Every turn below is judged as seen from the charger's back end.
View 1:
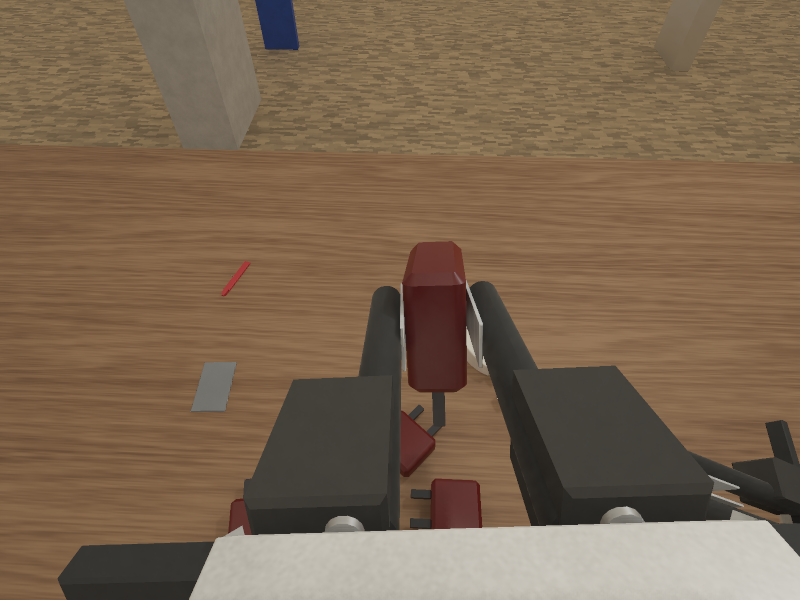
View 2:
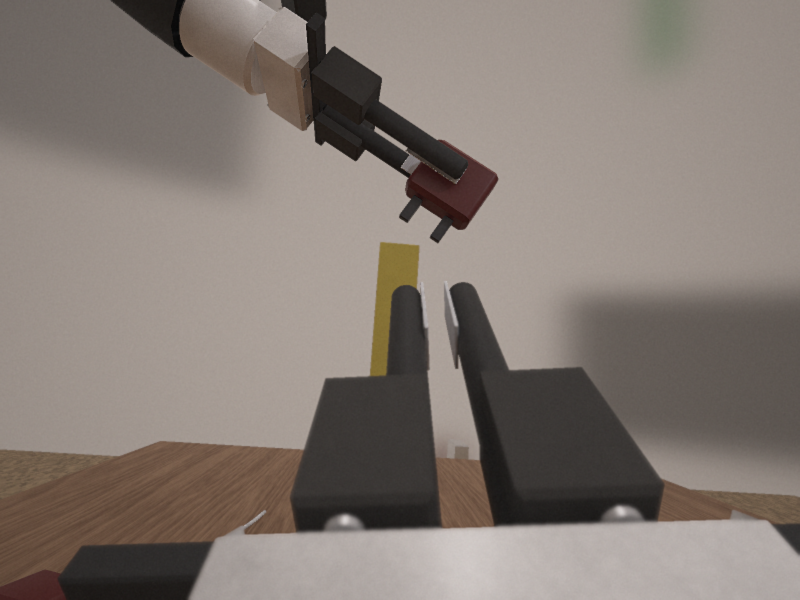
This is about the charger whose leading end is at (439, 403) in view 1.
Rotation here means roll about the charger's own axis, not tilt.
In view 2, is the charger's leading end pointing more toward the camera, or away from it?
Toward

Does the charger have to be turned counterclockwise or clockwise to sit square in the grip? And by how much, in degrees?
4° counterclockwise
